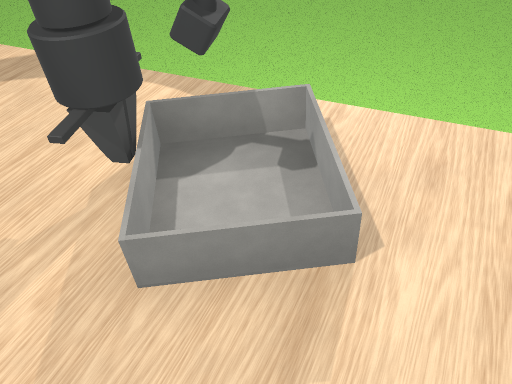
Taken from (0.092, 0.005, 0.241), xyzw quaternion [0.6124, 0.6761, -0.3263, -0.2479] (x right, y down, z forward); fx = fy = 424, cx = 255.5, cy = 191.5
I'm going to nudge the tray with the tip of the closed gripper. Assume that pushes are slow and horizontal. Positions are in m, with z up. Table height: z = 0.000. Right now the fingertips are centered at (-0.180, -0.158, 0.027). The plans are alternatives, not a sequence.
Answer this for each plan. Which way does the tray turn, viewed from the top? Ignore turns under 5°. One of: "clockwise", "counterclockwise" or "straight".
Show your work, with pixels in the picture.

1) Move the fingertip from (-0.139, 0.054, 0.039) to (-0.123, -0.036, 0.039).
Center of mass: (237, 178)
Path: (386, 190) to (255, 200)
Looking along the push, its line passes 0.052 m left of the center of mass.
Pushing on the left turns it clockwise.
Answer: clockwise

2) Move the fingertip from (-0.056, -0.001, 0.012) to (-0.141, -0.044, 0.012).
Center of mass: (237, 178)
Path: (300, 308) to (250, 209)
Looking along the push, its line passes 0.001 m left of the center of mass.
That leaves almost no lever to turn it.
Answer: straight

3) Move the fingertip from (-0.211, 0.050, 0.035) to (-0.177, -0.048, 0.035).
Center of mass: (237, 178)
Path: (371, 135) to (249, 157)
Looking along the push, its line passes 0.002 m right of the center of mass.
That leaves almost no lever to turn it.
Answer: straight
